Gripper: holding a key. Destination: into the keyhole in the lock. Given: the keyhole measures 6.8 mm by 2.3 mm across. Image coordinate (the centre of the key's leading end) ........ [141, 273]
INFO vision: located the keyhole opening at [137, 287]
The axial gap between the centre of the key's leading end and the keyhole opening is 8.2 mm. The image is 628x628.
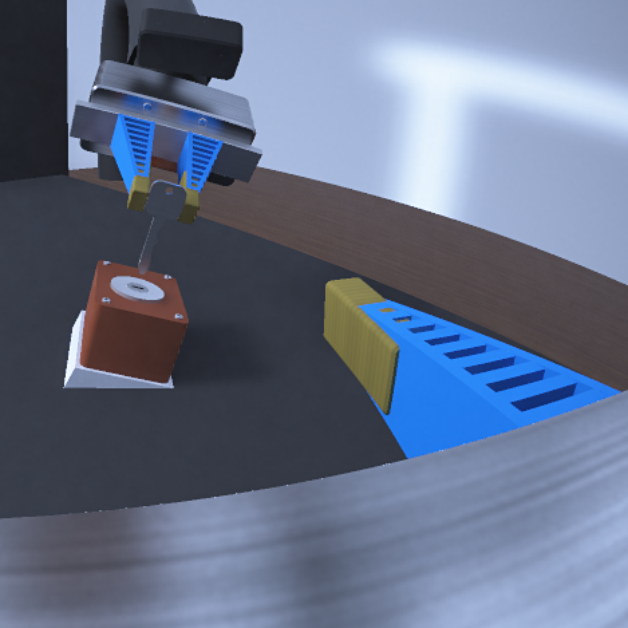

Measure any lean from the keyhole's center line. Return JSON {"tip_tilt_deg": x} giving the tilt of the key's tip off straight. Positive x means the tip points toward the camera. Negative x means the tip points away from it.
{"tip_tilt_deg": -5}
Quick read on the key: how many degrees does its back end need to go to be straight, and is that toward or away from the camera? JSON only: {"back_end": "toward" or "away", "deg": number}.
{"back_end": "away", "deg": 5}
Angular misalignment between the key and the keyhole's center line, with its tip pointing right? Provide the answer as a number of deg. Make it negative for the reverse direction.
-2
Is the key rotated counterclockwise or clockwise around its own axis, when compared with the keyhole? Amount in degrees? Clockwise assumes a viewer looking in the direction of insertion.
Can't tell exactly from this view: somewhere between 16 deg clockwise and 37 deg counterclockwise. I'd look again from closer, or from another side.
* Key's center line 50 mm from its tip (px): [170, 186]
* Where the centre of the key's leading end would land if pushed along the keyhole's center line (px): [137, 286]
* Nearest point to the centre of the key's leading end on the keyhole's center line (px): [141, 273]
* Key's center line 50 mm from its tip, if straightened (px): [166, 184]
